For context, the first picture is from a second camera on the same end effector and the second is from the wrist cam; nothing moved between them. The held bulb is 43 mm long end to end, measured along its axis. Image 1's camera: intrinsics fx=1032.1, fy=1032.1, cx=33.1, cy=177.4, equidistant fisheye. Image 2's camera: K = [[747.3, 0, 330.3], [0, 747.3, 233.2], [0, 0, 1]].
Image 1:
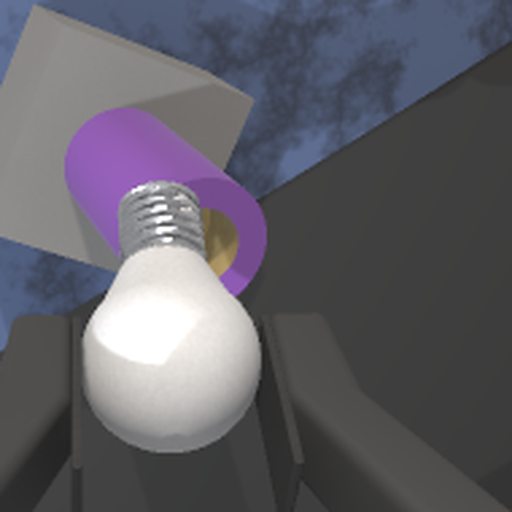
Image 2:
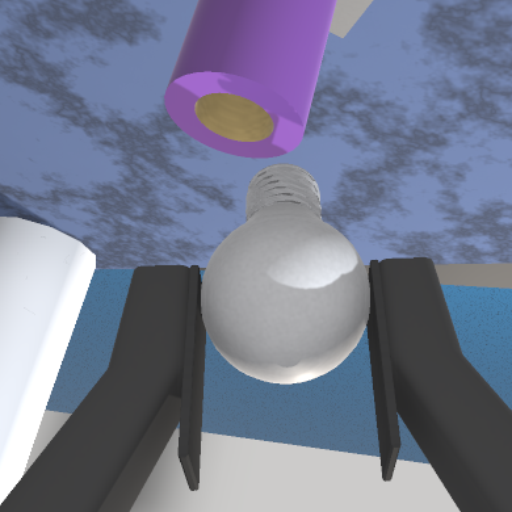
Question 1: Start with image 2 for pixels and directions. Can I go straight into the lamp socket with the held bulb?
Not yet. Tilt the held bulb's rear end 7° to the left and 30° further from the camera, pivoting on its leading end. Shift the held bulb 12 mm to the left and 9 mm nearer to the camera. Then slide it straight in.
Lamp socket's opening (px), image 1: (200, 247)
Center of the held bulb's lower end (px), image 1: (159, 207)
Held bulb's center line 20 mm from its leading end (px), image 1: (166, 305)
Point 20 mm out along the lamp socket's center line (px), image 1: (244, 292)
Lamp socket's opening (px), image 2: (234, 118)
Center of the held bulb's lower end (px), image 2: (283, 192)
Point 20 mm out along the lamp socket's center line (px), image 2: (205, 214)
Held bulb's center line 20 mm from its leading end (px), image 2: (284, 257)
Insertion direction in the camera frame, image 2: [0.19, -0.88, 0.44]
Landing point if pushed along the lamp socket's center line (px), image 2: (291, 161)
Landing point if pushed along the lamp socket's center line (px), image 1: (145, 193)
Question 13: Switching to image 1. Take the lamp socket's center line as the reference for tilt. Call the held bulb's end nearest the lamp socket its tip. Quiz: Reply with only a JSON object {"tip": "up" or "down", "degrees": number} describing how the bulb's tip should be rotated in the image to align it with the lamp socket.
{"tip": "down", "degrees": 28}
